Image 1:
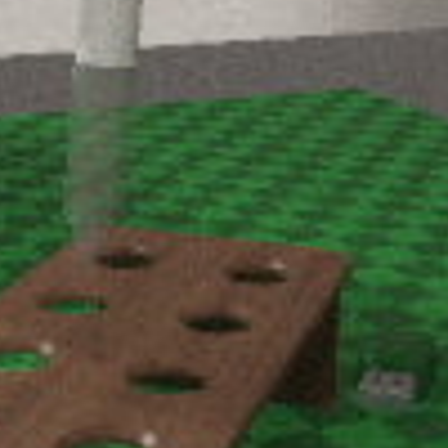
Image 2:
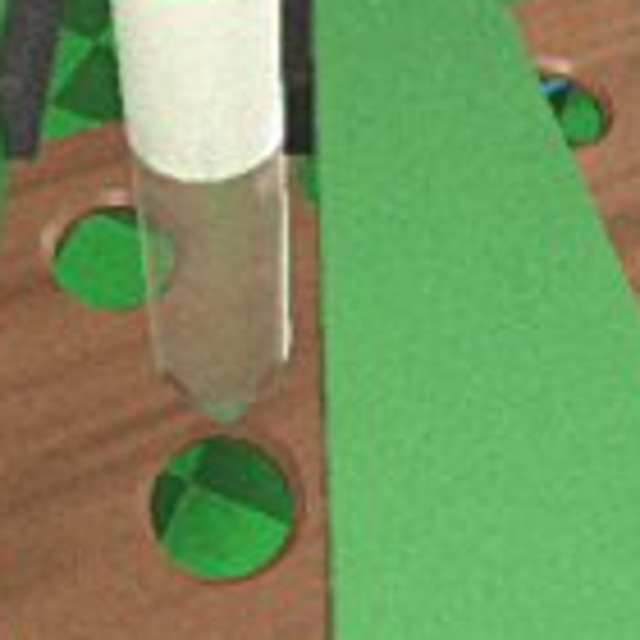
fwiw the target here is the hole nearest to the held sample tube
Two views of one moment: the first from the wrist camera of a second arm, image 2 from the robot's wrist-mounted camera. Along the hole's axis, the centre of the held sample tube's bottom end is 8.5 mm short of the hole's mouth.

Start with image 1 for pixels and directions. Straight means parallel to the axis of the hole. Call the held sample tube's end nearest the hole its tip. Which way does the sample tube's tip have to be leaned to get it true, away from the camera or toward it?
Away

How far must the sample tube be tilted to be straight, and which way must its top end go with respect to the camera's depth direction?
4.2 degrees, top end toward the camera

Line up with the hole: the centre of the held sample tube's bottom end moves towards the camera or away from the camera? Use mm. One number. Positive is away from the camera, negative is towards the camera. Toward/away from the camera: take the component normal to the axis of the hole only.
2.8

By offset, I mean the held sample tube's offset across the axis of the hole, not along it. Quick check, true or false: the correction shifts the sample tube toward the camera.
False

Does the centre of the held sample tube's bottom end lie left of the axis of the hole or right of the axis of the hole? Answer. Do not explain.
Right

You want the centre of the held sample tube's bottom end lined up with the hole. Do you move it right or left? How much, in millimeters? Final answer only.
Left, 3.0 mm

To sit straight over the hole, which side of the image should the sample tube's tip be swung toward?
Right

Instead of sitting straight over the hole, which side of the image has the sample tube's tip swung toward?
Left
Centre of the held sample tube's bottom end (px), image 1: [89, 264]
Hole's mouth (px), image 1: [74, 300]
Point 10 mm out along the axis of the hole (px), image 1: [74, 252]
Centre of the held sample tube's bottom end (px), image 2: [226, 407]
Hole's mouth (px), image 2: [221, 496]
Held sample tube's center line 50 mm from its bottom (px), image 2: [200, 29]
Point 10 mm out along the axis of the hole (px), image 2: [228, 440]
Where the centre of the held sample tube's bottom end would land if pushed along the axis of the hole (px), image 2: [220, 454]
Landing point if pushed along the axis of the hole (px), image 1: [89, 304]

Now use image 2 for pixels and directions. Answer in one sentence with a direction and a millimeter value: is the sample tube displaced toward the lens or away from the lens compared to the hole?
It is displaced 4.1 mm away from the lens.

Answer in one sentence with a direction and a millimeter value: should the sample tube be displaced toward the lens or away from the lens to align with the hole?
It should be displaced 4.1 mm toward the lens.

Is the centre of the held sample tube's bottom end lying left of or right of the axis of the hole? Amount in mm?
Left, 0.7 mm

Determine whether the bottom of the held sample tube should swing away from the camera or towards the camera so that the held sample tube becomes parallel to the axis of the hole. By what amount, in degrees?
Towards, 0.6 degrees

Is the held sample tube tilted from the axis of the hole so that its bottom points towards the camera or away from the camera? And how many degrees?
Away, 0.6 degrees
